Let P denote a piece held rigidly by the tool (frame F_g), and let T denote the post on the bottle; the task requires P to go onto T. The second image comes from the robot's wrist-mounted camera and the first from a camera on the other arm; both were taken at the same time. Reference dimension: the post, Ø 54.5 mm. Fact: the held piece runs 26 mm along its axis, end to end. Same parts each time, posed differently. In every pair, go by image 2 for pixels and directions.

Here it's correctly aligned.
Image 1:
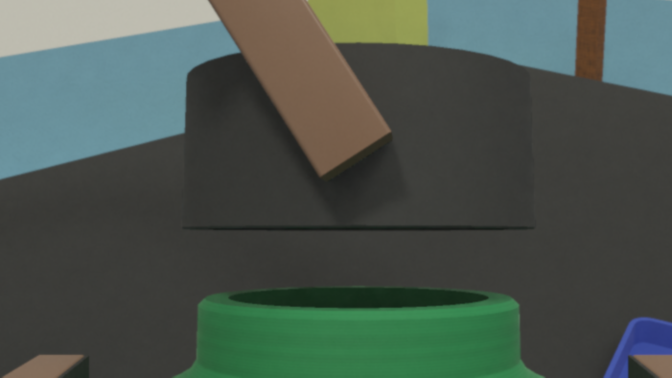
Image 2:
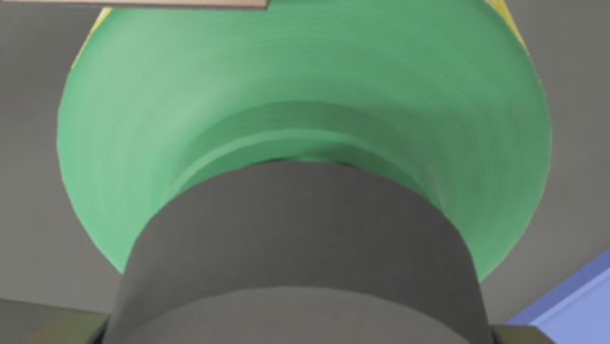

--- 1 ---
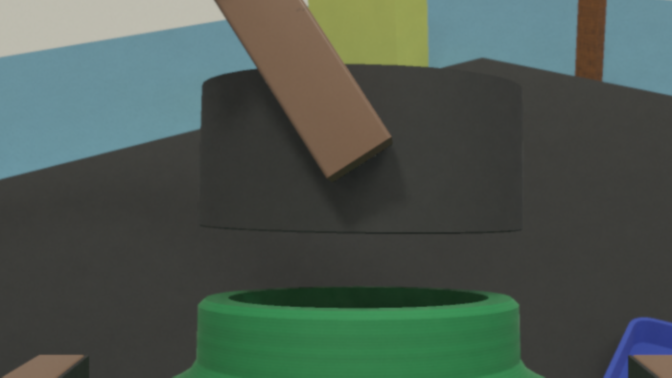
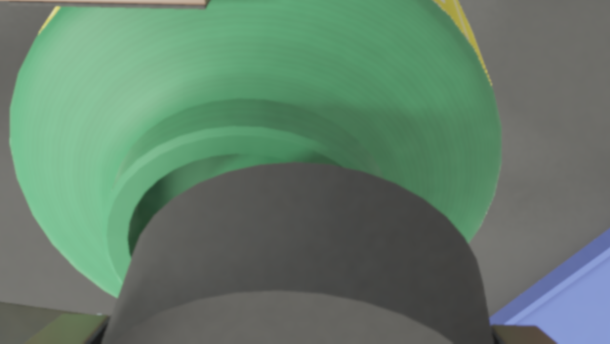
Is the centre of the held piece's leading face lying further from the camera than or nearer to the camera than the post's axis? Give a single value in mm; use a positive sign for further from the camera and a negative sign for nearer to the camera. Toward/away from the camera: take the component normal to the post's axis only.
-0.9
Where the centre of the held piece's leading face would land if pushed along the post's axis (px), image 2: [305, 249]
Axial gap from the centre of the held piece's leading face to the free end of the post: 12.1 mm

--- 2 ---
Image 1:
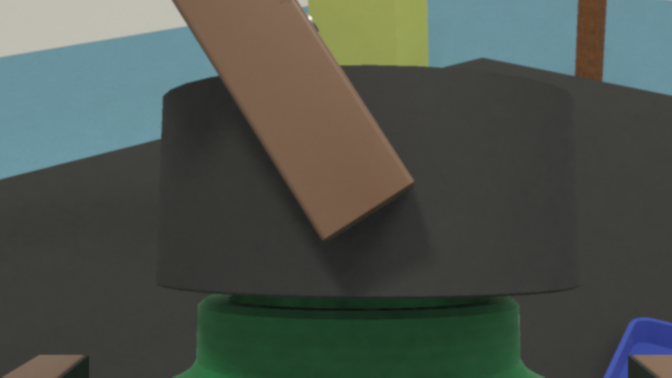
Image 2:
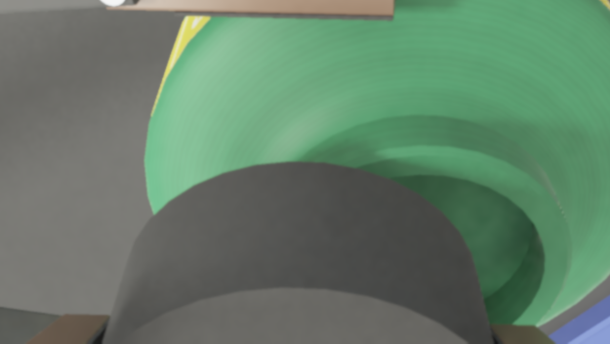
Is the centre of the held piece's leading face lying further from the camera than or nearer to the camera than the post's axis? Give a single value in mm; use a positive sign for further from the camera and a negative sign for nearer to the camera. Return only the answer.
+0.7
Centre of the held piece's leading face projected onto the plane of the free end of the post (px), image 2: [301, 283]
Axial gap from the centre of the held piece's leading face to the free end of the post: 3.7 mm

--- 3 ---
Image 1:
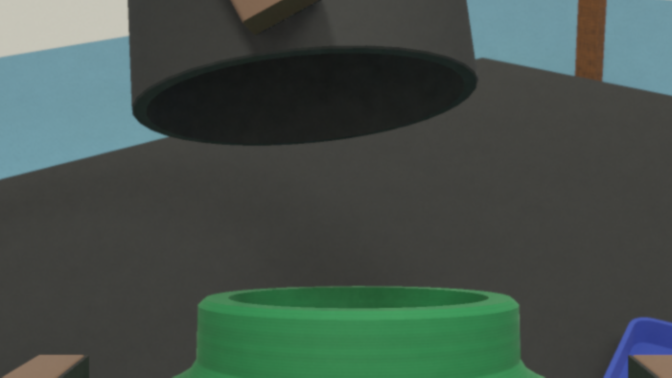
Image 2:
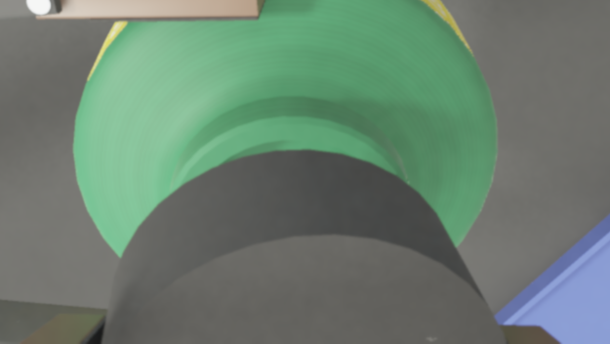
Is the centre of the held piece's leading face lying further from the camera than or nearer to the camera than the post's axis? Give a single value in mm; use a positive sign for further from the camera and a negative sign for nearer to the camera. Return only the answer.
-8.9
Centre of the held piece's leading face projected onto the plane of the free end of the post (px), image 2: [285, 194]
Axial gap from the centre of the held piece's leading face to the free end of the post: 33.2 mm
